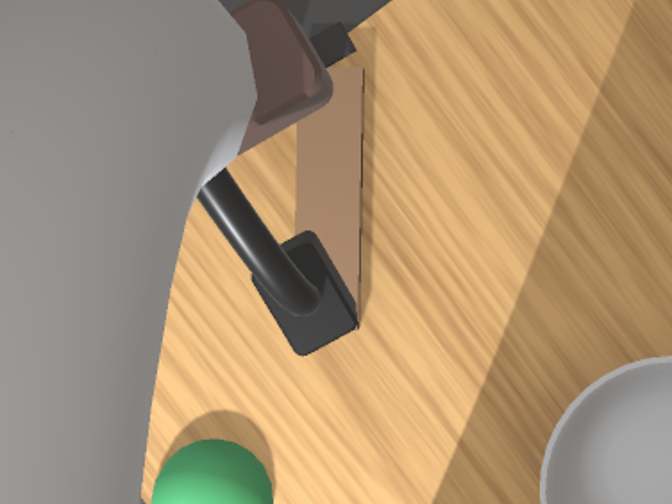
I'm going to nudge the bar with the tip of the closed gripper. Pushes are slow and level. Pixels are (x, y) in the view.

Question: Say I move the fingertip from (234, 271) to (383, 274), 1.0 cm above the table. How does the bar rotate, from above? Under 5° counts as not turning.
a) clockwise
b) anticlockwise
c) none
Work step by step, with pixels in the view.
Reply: In the view, it goes mostly right.
The center of mass is at (329, 197).
The push's line passes below the center of mass.
Pushing right, below the center of mass, turns it counterclockwise.
Answer: b
